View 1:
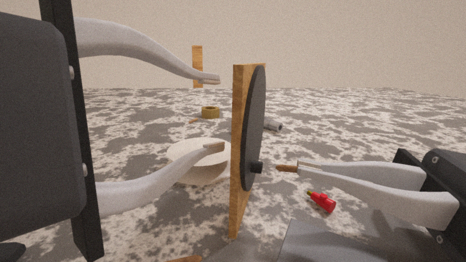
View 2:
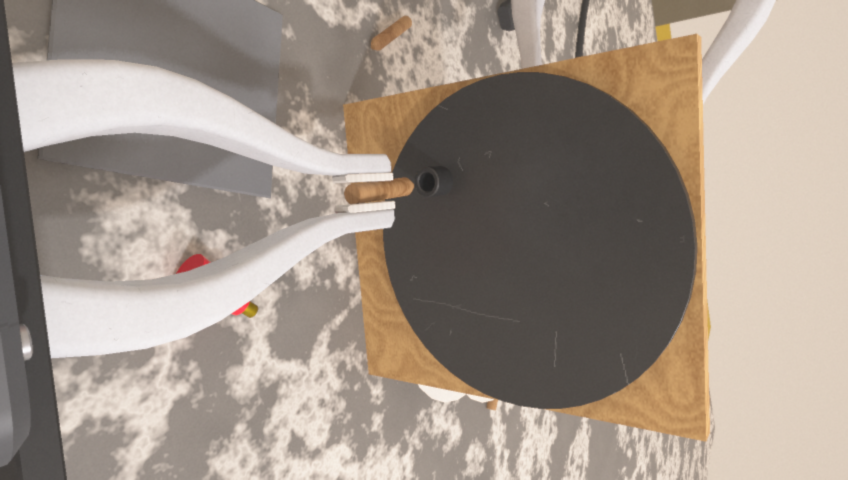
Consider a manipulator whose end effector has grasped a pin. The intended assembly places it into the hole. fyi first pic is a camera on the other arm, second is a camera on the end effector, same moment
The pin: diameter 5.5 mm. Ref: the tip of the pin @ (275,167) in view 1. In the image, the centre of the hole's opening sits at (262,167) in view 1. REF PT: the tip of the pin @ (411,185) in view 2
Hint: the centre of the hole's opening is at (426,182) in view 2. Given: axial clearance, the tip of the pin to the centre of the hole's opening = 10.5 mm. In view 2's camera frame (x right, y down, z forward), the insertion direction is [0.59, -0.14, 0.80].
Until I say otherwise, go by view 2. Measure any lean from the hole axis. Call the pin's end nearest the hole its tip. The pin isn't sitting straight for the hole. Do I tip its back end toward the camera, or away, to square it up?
Away
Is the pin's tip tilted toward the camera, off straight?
No.
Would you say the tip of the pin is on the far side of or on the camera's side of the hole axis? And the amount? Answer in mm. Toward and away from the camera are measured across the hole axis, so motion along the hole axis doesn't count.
camera's side, 1.9 mm
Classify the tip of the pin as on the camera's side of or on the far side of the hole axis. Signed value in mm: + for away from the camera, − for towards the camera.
-1.9
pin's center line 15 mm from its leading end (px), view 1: (295,169)
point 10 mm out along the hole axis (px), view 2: (407,183)
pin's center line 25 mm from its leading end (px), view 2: (359,193)
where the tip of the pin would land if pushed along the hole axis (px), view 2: (430,183)
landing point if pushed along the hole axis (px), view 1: (262,165)
